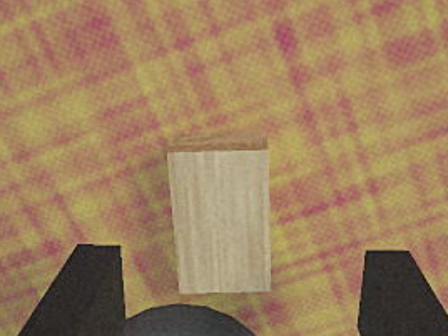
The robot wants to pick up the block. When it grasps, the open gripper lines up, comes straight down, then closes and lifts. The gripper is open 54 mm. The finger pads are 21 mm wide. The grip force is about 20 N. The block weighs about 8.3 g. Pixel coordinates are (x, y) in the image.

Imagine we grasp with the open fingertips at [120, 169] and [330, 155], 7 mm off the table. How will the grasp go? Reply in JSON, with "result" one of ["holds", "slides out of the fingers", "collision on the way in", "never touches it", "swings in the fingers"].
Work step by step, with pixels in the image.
Way in: clear.
The fingers overlap it by 7 mm from their tips.
Width at the pads: 24 mm
Once gripped, the pads press on it head-on.
Weight: about 8.3 g
Center of mass: [223, 211], 14 mm horizontally from the middle of where it's gripped
The pads can hold that.
Answer: {"result": "holds"}
